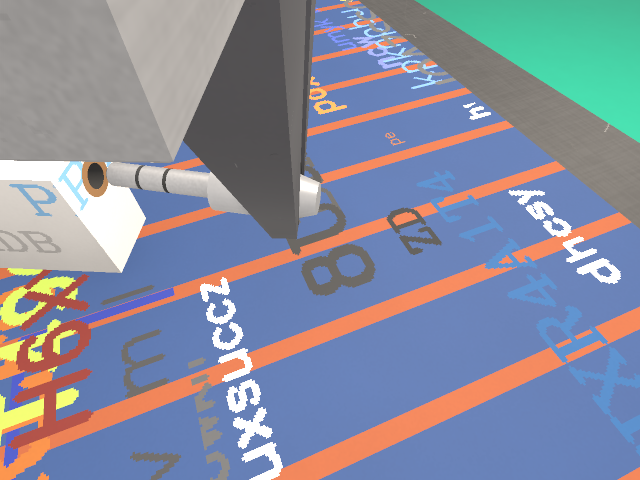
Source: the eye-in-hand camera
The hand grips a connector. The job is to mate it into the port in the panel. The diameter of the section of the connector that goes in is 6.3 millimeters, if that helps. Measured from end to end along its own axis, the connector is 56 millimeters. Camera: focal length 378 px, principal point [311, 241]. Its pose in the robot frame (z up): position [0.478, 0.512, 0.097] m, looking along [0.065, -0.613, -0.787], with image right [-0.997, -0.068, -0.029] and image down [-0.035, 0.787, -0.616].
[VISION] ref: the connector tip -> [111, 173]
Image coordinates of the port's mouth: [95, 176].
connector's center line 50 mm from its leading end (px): [293, 195]
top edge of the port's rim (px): [94, 162]
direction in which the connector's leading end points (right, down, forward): [-0.98, -0.14, 0.14]
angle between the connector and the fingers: 90.8°
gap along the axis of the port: 2.4 mm
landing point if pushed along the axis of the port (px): [103, 173]
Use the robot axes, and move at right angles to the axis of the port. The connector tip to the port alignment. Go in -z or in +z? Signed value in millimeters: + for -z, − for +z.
-1.6
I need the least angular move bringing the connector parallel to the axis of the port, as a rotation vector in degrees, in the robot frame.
[0, 0, 7]
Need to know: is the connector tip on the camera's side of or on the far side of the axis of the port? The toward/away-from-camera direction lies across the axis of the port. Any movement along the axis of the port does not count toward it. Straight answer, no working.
far side
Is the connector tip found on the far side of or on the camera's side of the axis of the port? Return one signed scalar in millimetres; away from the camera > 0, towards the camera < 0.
3.1
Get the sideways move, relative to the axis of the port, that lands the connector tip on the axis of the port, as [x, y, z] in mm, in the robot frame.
[0.0, 2.8, 1.6]
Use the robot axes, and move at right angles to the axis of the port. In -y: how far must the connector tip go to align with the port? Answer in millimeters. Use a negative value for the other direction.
-2.8
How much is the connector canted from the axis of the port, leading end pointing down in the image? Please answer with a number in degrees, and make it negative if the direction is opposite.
-5.1
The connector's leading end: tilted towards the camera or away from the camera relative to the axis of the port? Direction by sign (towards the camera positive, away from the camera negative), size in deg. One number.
-5.1
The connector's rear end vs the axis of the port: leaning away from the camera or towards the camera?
towards
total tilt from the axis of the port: 7.2°
